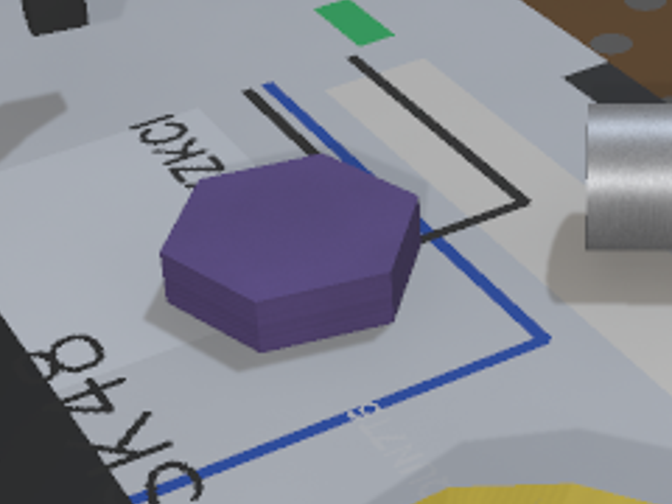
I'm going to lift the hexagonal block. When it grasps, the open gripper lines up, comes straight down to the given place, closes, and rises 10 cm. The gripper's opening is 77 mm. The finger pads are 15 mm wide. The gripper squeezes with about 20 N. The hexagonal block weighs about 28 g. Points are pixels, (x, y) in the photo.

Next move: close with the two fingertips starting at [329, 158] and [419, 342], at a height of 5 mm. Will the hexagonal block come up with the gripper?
Yes.
